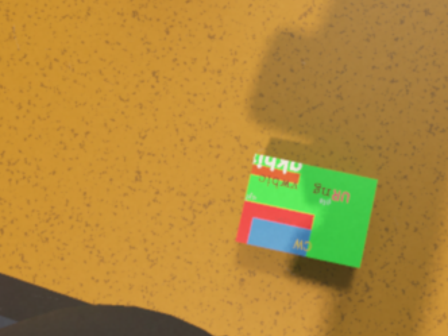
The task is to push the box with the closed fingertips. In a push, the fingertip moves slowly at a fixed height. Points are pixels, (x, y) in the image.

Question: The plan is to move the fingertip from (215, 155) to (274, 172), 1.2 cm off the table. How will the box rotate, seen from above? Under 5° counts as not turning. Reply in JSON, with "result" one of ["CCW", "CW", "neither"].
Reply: {"result": "CW"}
